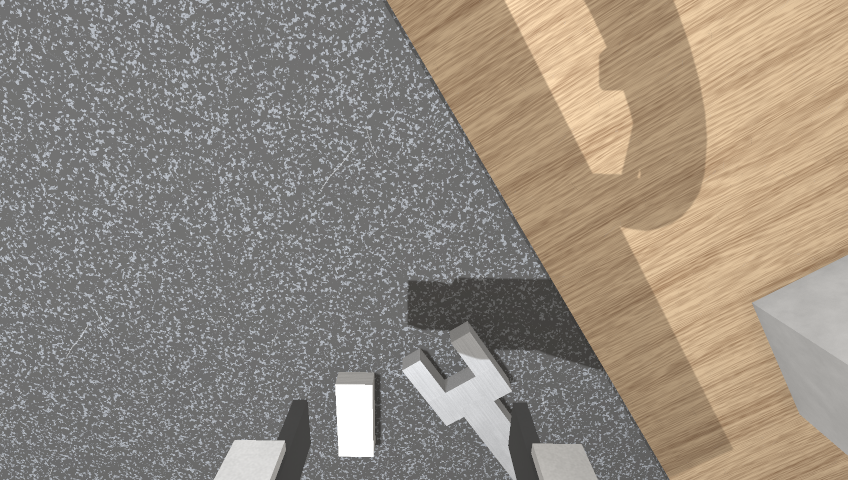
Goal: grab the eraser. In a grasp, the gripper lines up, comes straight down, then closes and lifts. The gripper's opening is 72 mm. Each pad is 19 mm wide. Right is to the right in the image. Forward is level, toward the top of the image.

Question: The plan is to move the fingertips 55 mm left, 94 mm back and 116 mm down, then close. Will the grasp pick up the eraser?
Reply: Yes

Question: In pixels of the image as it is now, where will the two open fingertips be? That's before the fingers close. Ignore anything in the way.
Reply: (282, 410) and (387, 411)

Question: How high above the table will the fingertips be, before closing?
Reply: 4 mm
